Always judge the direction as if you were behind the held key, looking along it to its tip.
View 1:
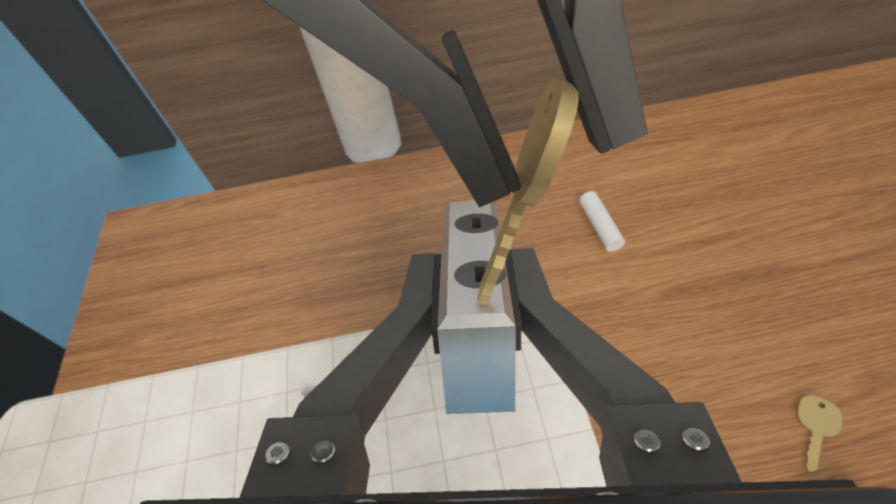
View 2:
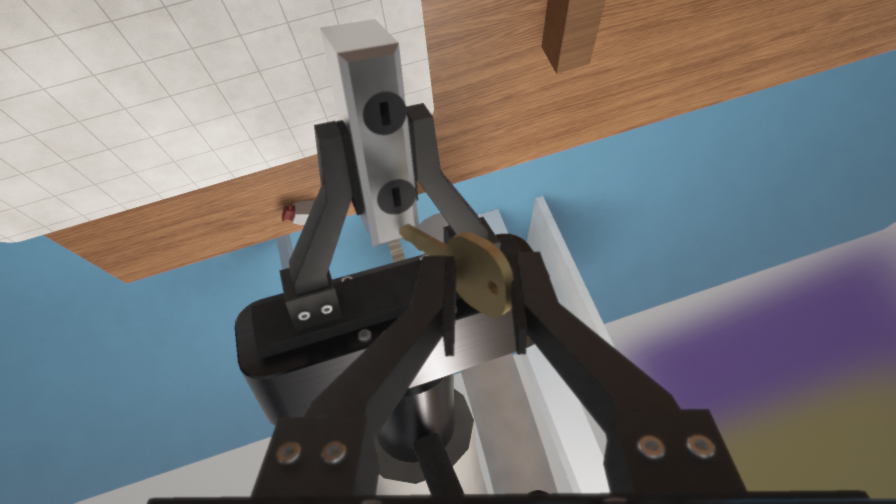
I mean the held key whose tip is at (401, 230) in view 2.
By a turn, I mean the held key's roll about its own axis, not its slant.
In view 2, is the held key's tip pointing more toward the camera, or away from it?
Away
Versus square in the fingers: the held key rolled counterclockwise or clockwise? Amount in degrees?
Counterclockwise, 1 deg
